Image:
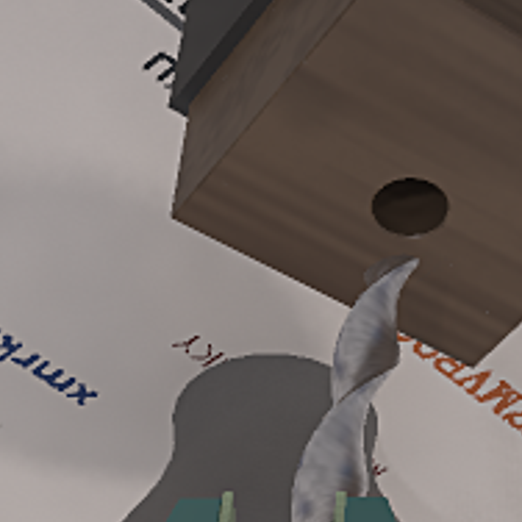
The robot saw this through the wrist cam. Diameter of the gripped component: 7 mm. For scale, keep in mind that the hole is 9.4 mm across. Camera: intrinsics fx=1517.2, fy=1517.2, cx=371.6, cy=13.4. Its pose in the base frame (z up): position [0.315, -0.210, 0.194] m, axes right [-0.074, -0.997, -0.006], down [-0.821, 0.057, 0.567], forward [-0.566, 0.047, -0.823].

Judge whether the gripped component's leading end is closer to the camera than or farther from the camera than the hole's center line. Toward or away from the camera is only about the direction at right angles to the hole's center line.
Closer

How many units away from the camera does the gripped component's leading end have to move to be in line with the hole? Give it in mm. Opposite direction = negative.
4.1

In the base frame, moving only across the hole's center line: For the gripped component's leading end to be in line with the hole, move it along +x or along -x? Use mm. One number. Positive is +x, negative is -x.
-4.2

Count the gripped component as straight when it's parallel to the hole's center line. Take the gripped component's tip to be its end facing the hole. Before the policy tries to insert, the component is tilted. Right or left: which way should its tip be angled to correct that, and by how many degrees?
Left, 10.8 degrees

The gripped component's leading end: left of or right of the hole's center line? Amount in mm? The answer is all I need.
2.3 mm left

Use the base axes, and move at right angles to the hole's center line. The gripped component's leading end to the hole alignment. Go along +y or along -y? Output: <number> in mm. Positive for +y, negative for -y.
-2.1

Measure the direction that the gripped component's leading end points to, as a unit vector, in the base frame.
[-0.06, -0.18, -0.98]

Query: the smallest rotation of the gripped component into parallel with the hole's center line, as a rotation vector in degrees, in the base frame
[11, -3, 0]

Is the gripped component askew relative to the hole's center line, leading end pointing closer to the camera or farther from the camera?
Farther
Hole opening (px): (410, 208)
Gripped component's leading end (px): (391, 268)
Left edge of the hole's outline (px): (371, 209)
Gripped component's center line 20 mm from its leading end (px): (355, 398)
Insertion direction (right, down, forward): [0.01, -0.57, 0.82]
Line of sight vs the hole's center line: 41.9 deg
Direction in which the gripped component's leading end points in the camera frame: [0.19, -0.52, 0.83]
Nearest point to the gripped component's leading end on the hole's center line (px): (411, 294)
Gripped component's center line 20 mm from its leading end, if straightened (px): (392, 407)
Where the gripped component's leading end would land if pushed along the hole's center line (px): (390, 183)
